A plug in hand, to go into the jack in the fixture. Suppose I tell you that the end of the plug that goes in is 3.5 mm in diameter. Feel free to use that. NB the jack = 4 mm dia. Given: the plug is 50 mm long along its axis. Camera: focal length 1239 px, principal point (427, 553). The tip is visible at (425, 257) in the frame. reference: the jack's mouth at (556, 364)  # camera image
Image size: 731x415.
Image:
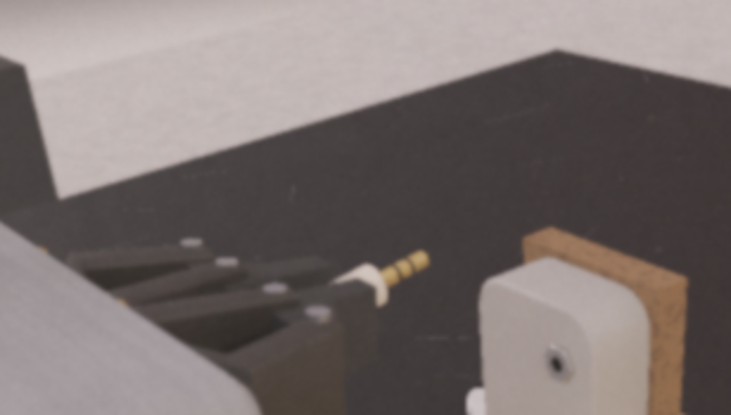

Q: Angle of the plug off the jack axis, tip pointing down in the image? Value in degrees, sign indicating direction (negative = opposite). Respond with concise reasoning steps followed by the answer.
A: Tip at (425, 257)
10 mm back along its center line: (389, 276)
If it were straight, that would be at (388, 271)
The difference has a component of 5.0 px down in the image
At about 4.75 px/mm, that's 5.0 / 4.75 = 1.1 mm
Its tail end leans asin(1.1 / 10) = 6° that way, so its tip points up in the image
=> -6
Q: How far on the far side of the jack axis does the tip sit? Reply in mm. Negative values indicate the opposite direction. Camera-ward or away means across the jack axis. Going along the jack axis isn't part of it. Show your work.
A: Tip at (425, 257), jack at (556, 364)
Gap along the axis ≈ 25.8 mm
Pushed straight in, it lands at (514, 224)
Its miss has a component of 10.5 px towards the camera
Scale that way ≈ 2.62 px/mm
Offset = 10.5 / 2.62 = 4.0 mm
=> -4.0
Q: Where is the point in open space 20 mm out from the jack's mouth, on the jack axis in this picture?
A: (491, 394)
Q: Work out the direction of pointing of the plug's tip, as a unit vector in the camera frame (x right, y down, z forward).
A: [0.77, -0.50, 0.39]
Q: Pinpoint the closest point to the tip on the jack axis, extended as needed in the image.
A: (472, 402)
